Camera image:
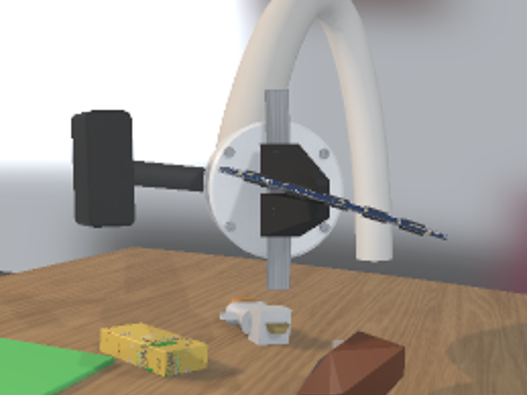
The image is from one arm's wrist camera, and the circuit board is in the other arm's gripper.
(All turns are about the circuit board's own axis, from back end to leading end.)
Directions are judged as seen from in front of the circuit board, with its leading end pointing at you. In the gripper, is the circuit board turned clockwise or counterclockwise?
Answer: clockwise
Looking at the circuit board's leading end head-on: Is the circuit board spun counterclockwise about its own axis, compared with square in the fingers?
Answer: no
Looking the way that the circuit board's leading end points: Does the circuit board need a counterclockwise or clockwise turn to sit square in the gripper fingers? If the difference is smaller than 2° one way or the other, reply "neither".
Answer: clockwise
